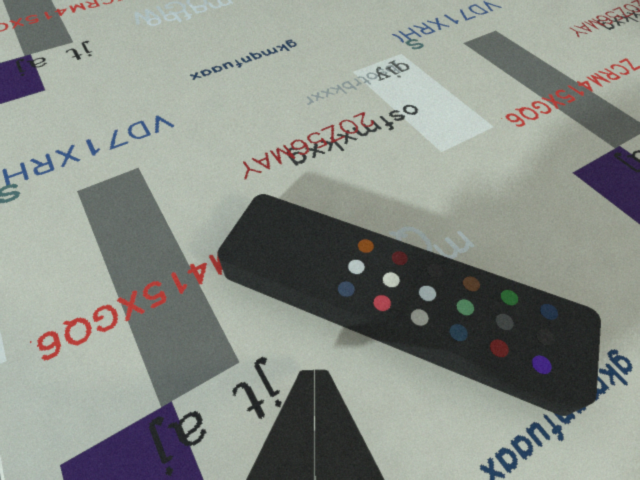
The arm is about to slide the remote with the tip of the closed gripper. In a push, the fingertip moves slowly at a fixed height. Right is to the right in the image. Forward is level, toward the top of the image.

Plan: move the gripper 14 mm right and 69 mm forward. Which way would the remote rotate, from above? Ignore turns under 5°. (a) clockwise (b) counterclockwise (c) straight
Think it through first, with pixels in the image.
The push goes from [314, 374] to [343, 230].
In the image, it goes mostly up.
The center of mass is at [396, 292].
The push's line passes left of the center of mass.
Pushing up, left of the center of mass, turns it clockwise.
Answer: a

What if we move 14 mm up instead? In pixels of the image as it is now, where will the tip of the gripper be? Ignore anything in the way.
[314, 362]
